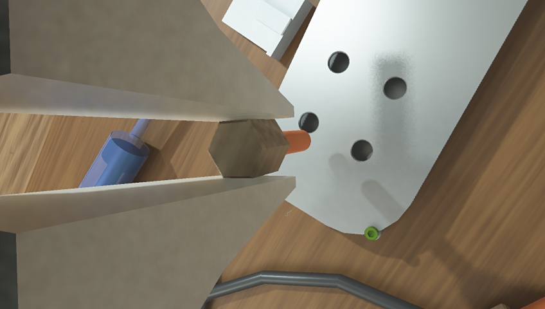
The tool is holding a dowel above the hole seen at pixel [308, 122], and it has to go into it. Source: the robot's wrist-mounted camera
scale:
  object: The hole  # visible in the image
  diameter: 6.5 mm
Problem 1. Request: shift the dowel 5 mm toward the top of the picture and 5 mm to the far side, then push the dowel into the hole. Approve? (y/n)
No. Tilt the dowel's rear end 3° toward the top of the picture, pivoting on its leading end. Then make that move, and guide it straight in.
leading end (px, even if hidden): (301, 140)
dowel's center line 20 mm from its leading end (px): (272, 144)
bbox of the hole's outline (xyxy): [299, 112, 318, 132]
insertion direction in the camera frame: [0.40, -0.02, 0.92]
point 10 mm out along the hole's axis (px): (298, 121)
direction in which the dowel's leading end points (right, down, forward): [0.41, -0.07, 0.91]
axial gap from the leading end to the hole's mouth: 18 mm
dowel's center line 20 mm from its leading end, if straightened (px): (273, 140)
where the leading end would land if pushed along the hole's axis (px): (320, 140)
